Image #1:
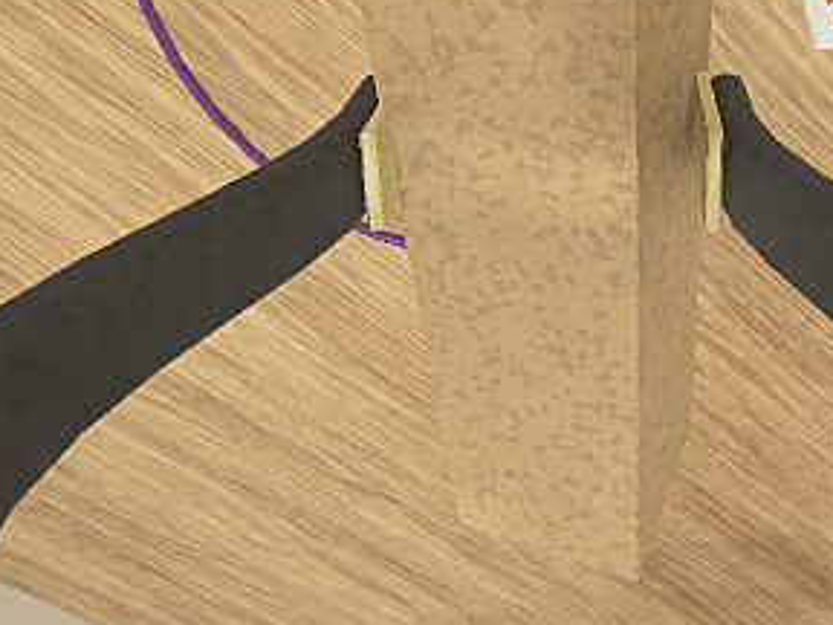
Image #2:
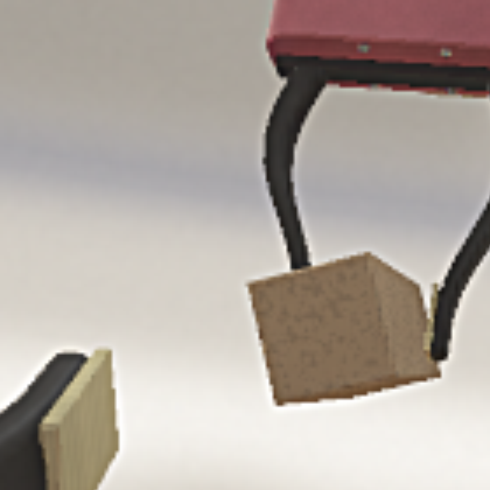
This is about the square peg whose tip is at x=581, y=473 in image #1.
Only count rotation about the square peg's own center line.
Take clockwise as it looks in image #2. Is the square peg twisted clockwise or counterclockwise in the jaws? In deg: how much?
19° counterclockwise

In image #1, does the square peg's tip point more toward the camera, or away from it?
Away

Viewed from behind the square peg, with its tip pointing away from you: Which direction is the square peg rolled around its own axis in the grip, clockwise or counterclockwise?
Clockwise
